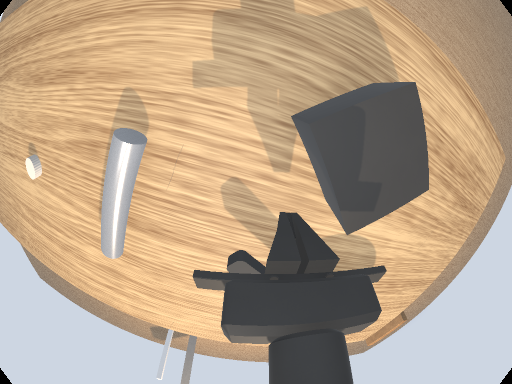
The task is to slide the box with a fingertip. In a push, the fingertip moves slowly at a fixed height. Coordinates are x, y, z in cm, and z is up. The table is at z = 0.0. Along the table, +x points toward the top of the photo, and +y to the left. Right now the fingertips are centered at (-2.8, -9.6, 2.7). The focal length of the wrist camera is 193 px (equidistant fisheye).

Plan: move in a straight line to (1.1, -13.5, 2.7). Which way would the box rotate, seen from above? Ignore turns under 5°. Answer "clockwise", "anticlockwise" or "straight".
straight

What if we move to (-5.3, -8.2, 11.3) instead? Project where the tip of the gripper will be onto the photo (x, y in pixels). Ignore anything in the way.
(278, 325)
